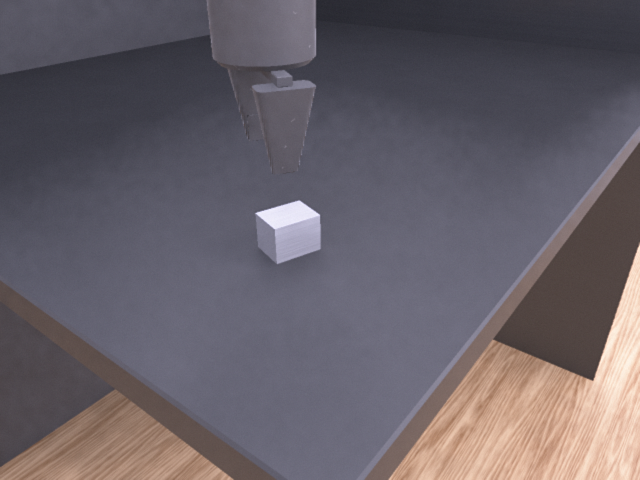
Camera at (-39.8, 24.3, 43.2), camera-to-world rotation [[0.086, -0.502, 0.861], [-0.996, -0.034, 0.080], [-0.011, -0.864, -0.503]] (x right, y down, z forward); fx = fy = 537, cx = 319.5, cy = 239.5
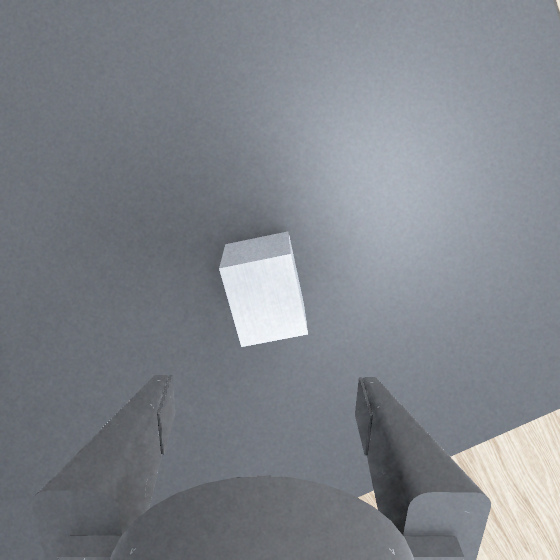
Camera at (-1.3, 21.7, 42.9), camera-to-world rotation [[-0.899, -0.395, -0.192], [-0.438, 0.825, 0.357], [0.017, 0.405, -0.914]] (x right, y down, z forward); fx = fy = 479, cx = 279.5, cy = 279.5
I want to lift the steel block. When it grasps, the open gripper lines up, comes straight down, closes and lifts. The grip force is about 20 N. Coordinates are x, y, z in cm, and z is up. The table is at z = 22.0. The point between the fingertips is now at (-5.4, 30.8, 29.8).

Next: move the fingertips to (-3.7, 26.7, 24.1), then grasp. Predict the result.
The fingers miss it, and close on air.

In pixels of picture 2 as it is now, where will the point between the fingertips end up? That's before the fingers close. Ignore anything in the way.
(270, 218)

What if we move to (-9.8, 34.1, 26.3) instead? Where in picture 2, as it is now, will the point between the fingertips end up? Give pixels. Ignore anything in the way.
(324, 435)

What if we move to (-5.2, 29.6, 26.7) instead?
(274, 319)

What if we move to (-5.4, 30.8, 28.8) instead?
(266, 378)

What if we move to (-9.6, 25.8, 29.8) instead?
(454, 324)
